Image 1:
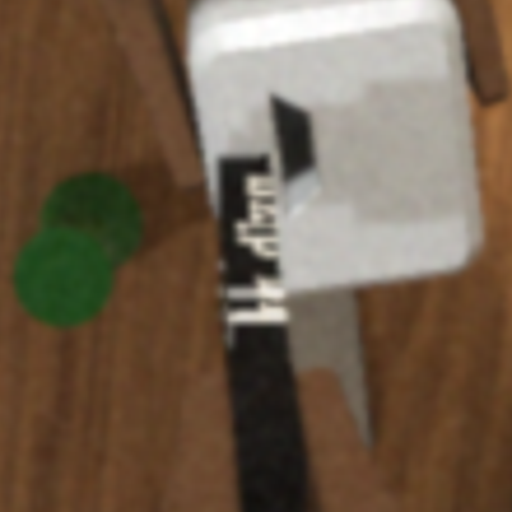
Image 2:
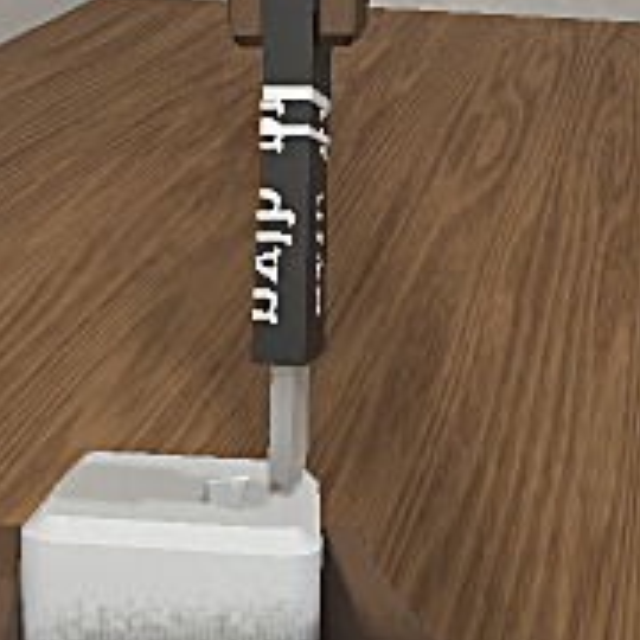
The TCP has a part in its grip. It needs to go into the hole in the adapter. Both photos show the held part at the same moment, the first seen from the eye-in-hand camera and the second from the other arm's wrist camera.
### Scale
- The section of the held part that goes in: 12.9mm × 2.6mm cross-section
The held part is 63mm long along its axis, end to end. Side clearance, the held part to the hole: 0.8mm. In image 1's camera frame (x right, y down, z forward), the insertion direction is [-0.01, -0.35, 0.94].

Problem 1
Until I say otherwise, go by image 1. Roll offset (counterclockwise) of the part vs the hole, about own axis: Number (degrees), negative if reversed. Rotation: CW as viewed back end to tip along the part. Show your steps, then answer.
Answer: Across its tip, its midline runs from (227, 171) to (249, 171)
Matched to the hole, that would run from (227, 172) to (249, 169)
So it's rolled about 8° clockwise
Answer: -8
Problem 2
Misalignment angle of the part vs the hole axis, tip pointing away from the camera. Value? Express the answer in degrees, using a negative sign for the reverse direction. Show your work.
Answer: Tip at (238, 171)
50 mm back along its center line: (262, 453)
If it were straight, that would be at (263, 441)
The difference has a component of 11.9 px farther from the camera
At about 9.61 px/mm, that's 11.9 / 9.61 = 1.2 mm
Its back end leans asin(1.2 / 50) = 1° that way, so its tip points closer to the camera
Answer: -1
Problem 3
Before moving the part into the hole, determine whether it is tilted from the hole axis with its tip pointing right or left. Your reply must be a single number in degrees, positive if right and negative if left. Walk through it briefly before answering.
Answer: Tip at (238, 171)
50 mm back along its center line: (262, 453)
If it were straight, that would be at (263, 441)
The difference has a component of 2.6 px left
At about 11.5 px/mm, that's 2.6 / 11.5 = 0.2 mm
Its back end leans asin(0.2 / 50) = 0° that way
Answer: 0
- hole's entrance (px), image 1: (296, 154)
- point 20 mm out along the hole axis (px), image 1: (311, 242)
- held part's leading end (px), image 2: (286, 474)
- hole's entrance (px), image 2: (224, 492)
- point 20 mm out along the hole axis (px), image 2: (228, 313)
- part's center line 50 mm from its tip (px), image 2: (299, 23)
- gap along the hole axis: 2.4 mm
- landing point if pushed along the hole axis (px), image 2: (286, 495)
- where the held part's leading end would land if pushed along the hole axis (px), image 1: (237, 161)
